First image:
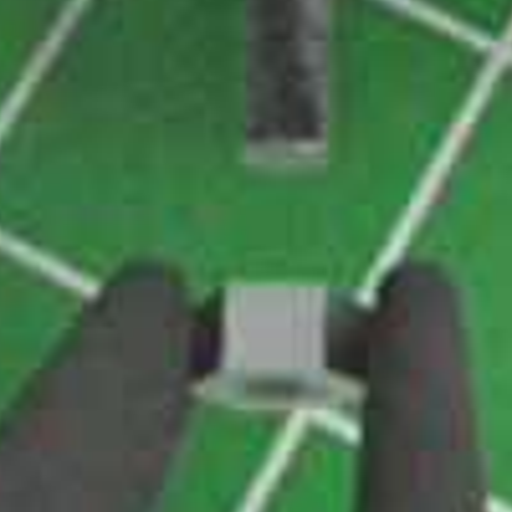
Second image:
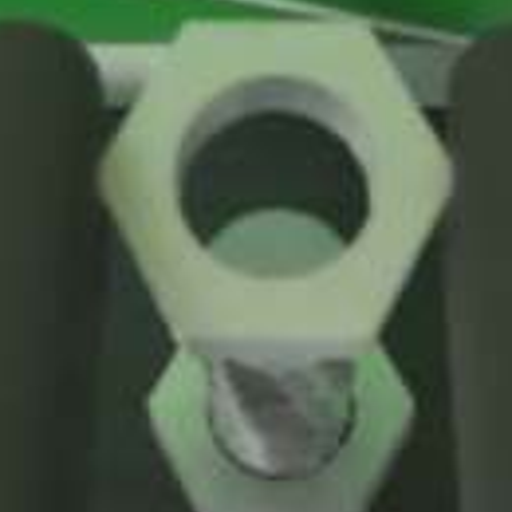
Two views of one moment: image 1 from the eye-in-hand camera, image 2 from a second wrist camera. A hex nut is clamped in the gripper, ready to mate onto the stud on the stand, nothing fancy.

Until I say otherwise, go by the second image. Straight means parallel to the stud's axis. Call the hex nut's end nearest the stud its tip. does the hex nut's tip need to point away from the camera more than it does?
no

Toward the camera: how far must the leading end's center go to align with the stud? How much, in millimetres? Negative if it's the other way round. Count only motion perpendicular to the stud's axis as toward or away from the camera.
0

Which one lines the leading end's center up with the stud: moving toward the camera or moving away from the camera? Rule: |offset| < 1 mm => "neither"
neither

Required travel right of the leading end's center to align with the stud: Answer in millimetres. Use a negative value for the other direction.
0
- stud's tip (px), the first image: (284, 159)
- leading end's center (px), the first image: (282, 307)
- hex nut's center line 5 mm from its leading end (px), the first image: (281, 355)
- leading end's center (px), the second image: (275, 205)
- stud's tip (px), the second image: (277, 287)
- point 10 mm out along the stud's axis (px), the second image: (276, 236)
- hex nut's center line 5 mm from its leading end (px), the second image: (275, 188)
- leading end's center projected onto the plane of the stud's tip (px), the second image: (277, 286)
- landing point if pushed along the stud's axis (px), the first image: (284, 159)

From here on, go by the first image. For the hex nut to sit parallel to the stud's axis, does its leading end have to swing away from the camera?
no

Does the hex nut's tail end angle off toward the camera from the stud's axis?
yes
